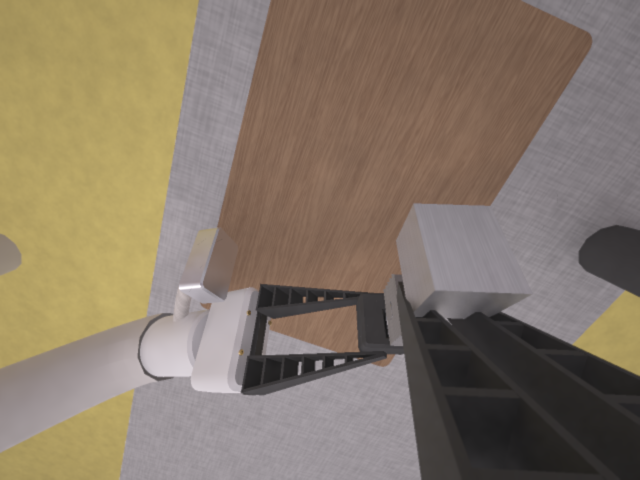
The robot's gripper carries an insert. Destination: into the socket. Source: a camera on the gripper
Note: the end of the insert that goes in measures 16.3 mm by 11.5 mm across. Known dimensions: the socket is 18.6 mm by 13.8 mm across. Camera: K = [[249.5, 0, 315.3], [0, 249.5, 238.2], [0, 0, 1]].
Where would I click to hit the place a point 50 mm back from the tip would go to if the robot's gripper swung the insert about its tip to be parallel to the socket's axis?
[420, 294]
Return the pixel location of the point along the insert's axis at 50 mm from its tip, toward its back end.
[420, 293]
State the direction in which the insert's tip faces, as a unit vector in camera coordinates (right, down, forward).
[0.00, 0.57, 0.82]
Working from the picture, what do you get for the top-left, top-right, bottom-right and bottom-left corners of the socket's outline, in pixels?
[383, 310], [402, 310], [407, 338], [386, 337]
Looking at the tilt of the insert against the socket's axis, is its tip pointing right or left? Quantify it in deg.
0 degrees
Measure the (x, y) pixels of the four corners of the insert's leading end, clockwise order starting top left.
[385, 311], [401, 311], [405, 334], [388, 334]
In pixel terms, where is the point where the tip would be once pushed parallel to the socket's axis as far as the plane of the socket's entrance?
[393, 324]
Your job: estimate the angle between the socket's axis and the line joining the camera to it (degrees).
23 degrees
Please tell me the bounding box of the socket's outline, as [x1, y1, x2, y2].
[383, 310, 407, 338]
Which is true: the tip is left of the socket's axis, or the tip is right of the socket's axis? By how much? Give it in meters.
Left, 0.0009 m
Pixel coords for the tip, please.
[395, 322]
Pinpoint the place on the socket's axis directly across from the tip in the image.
[396, 321]
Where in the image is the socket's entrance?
[394, 323]
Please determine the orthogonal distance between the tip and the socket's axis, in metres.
0.0010 m
